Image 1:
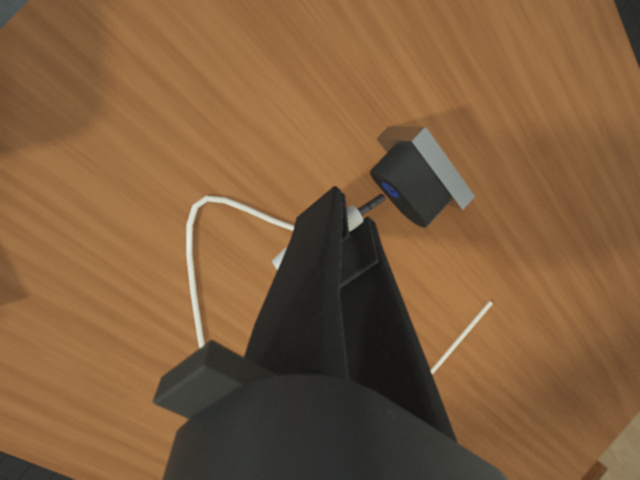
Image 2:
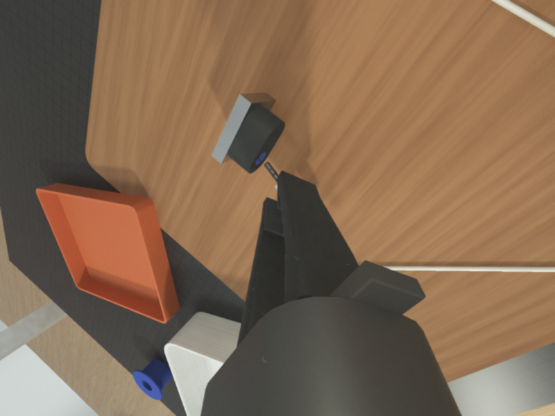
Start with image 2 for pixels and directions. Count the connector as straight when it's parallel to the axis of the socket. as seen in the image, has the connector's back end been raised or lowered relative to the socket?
it's been lowered.
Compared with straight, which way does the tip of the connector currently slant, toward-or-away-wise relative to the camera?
Toward the camera
